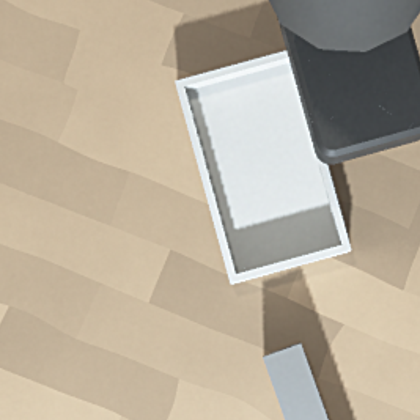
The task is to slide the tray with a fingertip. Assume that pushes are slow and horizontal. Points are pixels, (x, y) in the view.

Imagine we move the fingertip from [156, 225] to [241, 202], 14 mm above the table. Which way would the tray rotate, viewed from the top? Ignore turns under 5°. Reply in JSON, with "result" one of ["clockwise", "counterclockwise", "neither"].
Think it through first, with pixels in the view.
In the view, it goes mostly right.
The center of mass is at [263, 167].
The push's line passes below the center of mass.
Pushing right, below the center of mass, turns it counterclockwise.
Answer: {"result": "counterclockwise"}
